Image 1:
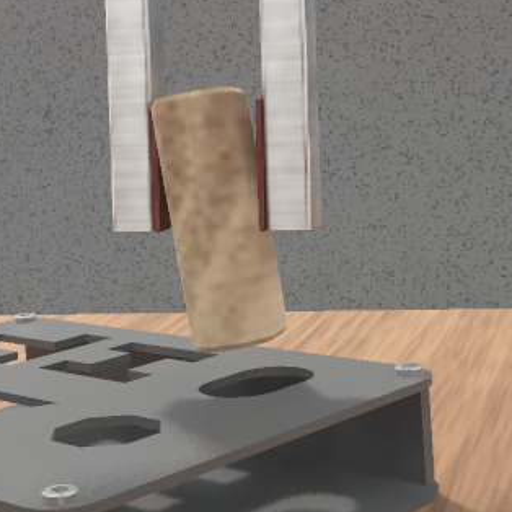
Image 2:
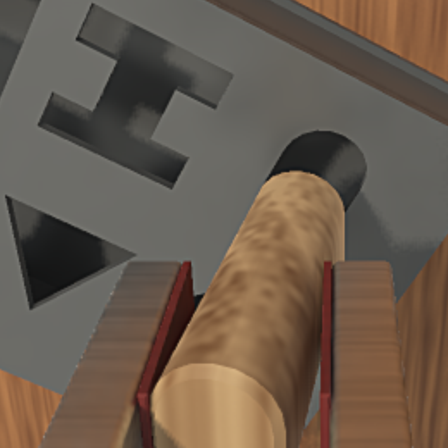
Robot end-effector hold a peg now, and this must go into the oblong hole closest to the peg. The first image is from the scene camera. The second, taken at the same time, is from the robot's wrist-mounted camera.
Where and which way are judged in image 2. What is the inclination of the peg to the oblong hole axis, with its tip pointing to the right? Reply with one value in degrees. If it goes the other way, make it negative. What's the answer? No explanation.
8
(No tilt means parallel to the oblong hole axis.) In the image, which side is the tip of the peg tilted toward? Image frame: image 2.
Right
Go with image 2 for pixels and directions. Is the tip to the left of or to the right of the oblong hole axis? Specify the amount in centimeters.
Left, 0.10 cm
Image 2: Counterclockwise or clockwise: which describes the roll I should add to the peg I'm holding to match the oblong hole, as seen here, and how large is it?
Clockwise, 29°.
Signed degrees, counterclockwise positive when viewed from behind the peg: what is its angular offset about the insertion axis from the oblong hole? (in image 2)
+29
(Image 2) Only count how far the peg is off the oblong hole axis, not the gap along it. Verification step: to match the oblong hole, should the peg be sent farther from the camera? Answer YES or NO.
NO
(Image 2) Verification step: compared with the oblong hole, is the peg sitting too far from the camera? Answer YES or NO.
YES
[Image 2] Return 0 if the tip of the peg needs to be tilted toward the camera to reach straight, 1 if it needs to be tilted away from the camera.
0
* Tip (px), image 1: (242, 341)
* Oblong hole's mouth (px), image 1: (256, 381)
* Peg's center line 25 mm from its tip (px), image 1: (220, 219)
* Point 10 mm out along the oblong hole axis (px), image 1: (253, 333)
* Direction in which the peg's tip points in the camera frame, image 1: [0.18, 0.98, -0.03]
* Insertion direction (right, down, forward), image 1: [0.08, 0.99, 0.08]
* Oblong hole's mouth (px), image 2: (311, 187)
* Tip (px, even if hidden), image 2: (301, 231)
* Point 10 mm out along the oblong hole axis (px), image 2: (308, 217)
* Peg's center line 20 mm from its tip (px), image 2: (276, 298)
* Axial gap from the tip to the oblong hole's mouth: 0.92 cm
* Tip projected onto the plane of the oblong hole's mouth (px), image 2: (304, 203)
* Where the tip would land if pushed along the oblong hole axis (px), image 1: (245, 386)
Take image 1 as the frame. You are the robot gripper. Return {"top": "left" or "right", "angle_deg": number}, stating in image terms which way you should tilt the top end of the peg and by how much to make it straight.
{"top": "right", "angle_deg": 6}
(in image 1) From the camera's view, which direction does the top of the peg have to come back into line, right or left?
Right
